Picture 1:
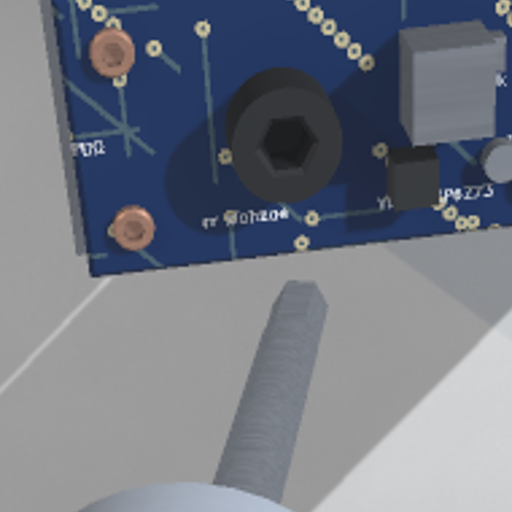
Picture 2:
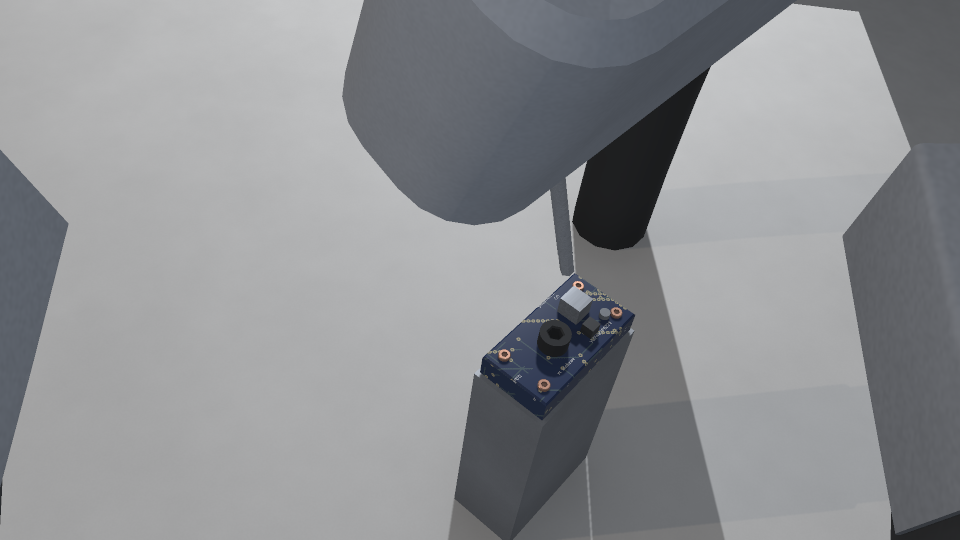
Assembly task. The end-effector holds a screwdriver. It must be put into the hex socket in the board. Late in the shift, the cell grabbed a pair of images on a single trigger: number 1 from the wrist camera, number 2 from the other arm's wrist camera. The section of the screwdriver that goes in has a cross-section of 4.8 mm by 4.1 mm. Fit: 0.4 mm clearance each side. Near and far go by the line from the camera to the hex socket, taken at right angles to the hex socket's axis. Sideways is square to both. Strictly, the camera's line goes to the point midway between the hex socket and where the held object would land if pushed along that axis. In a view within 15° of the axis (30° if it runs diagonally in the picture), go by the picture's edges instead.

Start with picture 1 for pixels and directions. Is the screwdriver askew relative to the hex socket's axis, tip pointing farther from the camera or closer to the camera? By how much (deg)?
10 deg farther
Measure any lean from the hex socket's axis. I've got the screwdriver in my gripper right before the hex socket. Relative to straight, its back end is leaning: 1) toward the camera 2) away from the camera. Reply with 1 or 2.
1
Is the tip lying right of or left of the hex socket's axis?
left
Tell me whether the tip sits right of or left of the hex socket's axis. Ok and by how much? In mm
3.5 mm left
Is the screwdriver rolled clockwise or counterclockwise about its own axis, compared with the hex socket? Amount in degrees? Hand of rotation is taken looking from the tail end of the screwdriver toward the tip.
5 deg clockwise
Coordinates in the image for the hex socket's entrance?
[287, 147]
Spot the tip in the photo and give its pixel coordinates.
[301, 304]
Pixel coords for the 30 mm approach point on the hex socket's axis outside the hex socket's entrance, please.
[330, 264]
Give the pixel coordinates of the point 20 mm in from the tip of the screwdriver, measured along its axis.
[276, 389]
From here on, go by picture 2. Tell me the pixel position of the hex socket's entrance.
[555, 332]
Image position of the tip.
[567, 271]
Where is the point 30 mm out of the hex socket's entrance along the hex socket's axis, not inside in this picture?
[570, 279]
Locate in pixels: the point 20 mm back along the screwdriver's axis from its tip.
[563, 233]
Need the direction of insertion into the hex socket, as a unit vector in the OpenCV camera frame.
[-0.10, 0.64, 0.76]
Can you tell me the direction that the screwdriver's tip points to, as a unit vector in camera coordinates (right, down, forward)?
[0.14, 0.57, 0.81]
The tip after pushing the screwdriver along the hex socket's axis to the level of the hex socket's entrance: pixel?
[549, 338]
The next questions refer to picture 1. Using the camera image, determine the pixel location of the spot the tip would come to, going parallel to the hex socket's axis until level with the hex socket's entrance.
[252, 150]
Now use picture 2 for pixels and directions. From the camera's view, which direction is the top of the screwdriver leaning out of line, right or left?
Left
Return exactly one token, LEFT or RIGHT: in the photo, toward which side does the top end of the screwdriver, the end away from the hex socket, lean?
LEFT
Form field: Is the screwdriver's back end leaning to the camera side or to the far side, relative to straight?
The back end leans 9° to the camera side.
